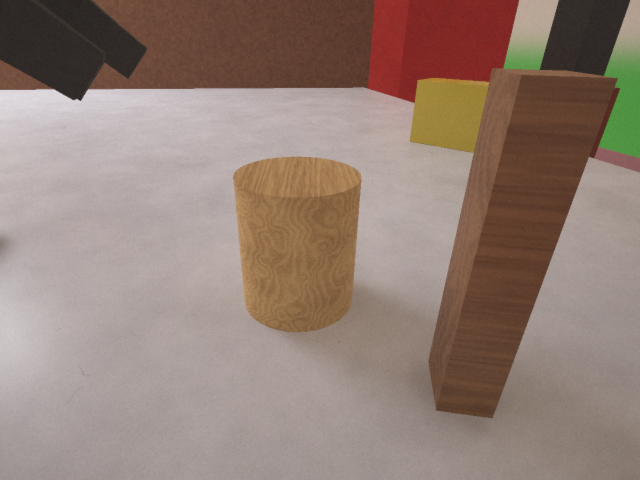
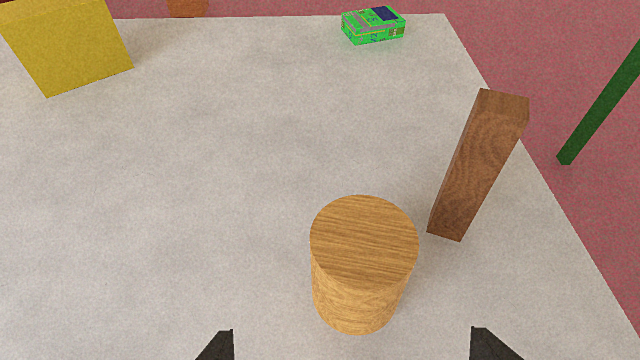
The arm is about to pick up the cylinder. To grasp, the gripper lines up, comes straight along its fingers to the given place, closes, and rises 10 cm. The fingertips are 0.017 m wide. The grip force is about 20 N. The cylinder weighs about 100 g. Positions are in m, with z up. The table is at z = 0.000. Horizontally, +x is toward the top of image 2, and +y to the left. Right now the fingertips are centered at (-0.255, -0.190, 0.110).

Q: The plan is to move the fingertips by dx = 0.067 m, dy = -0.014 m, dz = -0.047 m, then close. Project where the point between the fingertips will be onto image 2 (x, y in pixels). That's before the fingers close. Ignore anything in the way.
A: (364, 243)

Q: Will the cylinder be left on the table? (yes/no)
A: no

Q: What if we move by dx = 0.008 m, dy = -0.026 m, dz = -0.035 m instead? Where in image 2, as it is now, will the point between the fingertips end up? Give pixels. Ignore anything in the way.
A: (410, 355)

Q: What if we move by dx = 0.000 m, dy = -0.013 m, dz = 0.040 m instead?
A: (421, 301)

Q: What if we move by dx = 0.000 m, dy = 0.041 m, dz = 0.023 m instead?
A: (198, 326)

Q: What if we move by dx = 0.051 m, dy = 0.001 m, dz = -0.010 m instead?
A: (342, 230)

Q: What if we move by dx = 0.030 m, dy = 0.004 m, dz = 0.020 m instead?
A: (337, 235)

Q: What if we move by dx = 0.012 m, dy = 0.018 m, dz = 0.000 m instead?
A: (297, 313)

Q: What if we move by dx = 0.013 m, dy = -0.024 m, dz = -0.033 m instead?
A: (404, 341)
